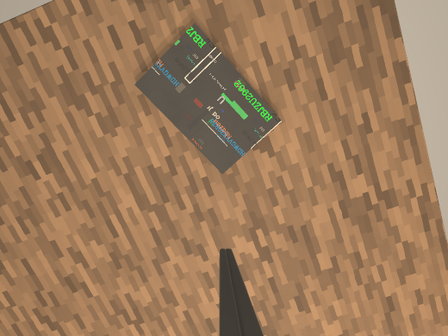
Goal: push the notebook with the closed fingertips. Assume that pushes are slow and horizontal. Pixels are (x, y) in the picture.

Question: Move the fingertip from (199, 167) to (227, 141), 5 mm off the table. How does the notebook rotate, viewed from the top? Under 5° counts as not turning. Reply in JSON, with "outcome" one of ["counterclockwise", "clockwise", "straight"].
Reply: {"outcome": "counterclockwise"}
